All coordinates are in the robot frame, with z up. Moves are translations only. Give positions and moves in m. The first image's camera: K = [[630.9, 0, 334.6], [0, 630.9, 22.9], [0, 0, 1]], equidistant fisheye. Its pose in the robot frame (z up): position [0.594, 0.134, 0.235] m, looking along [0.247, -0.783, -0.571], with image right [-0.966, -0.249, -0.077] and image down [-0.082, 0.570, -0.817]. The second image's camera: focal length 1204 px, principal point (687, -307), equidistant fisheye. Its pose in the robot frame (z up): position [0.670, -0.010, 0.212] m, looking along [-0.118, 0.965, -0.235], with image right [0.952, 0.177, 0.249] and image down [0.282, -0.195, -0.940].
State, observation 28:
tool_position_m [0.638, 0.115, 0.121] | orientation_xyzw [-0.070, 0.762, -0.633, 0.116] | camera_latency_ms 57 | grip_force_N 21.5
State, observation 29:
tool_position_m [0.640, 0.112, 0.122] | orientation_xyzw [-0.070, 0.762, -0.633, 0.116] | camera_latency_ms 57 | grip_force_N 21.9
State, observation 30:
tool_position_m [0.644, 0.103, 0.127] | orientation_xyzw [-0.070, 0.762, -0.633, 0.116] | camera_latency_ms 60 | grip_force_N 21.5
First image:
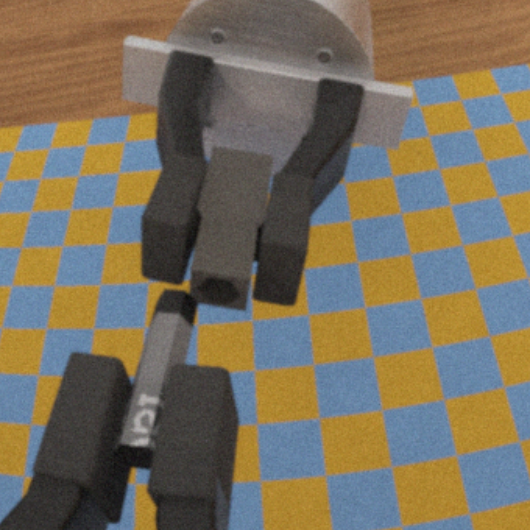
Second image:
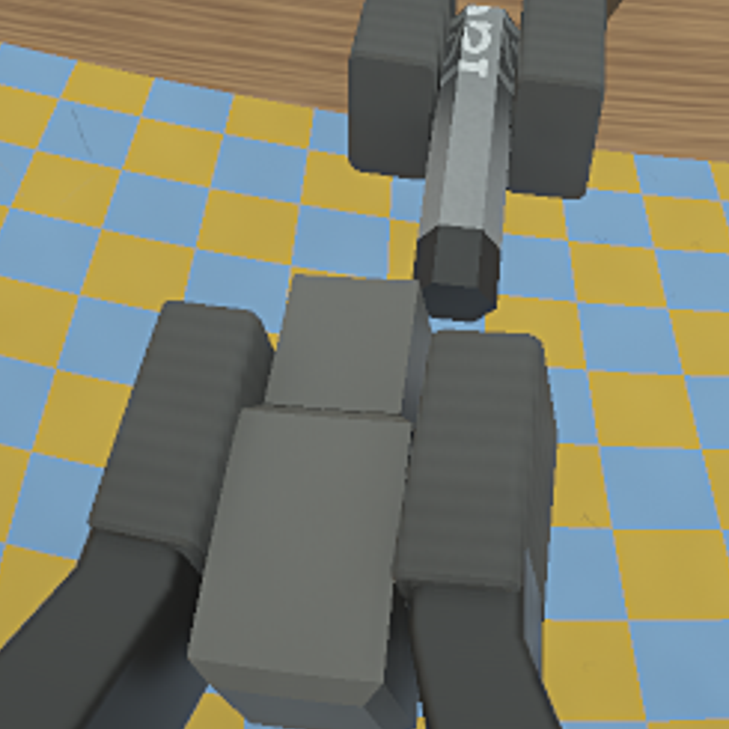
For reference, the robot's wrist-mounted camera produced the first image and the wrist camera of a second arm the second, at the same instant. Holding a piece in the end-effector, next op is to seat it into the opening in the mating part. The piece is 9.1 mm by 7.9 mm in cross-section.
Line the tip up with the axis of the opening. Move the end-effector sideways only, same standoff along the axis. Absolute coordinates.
[0.636, 0.101, 0.127]
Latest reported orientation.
[-0.070, 0.762, -0.633, 0.116]
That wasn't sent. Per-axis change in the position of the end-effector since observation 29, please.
[0.004, -0.009, 0.005]
